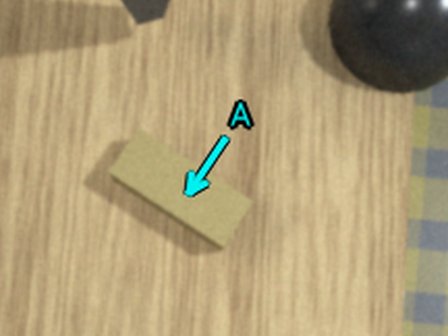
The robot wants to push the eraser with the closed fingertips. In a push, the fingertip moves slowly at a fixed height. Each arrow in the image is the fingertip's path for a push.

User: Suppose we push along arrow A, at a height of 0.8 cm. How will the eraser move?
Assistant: It slides, and turns clockwise by about 30° (seen from above).
